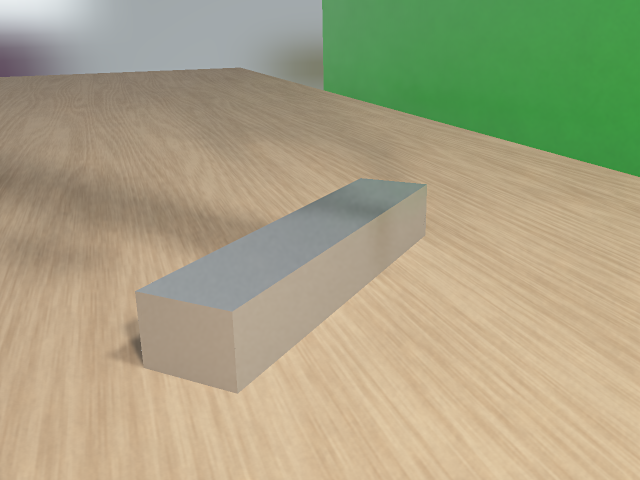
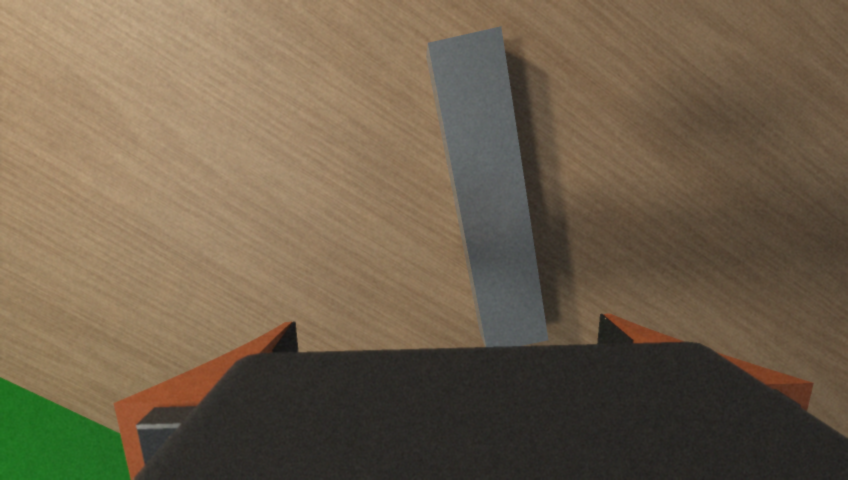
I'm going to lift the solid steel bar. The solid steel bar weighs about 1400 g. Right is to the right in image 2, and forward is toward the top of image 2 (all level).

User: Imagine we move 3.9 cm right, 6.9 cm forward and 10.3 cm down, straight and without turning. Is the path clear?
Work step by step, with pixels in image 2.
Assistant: Path of the gripper's tip: (448, 332) to (503, 136)
Height above the table: 11.8 cm to 1.5 cm
Nothing is in the way.
Answer: Yes.

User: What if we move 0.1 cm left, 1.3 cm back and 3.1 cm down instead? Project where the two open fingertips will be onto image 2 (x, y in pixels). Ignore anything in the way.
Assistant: (319, 331) and (557, 324)

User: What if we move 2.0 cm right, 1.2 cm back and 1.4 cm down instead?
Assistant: (363, 347) and (628, 340)

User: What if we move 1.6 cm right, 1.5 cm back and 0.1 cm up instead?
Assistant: (346, 378) and (641, 370)

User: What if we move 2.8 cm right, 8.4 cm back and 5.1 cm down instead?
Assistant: (395, 437) and (588, 431)

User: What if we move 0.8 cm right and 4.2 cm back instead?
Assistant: (327, 444) and (607, 435)

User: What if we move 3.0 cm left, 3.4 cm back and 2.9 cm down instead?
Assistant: (253, 377) and (489, 371)

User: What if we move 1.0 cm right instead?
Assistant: (327, 336) and (627, 328)

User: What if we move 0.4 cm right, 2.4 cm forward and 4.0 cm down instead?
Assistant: (332, 240) and (569, 235)
